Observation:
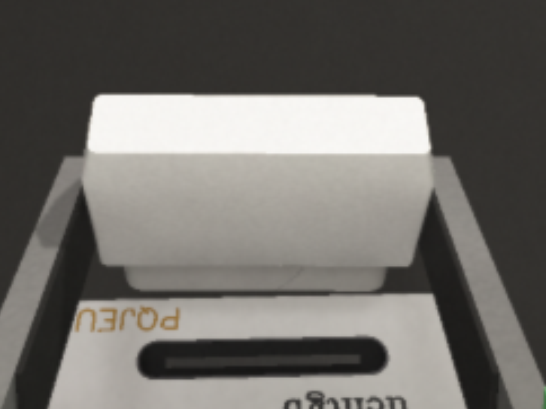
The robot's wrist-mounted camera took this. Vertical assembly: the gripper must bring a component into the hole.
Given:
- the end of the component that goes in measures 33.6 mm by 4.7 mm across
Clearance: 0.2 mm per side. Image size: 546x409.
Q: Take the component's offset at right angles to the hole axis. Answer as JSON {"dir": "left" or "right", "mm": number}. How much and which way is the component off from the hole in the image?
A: {"dir": "left", "mm": 0.7}
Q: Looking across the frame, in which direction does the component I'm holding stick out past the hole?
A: To the left.
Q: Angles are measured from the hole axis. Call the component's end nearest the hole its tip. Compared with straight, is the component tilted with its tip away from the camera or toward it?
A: It's tilted with its tip away from the camera.
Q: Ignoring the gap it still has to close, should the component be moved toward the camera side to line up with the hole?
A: Yes
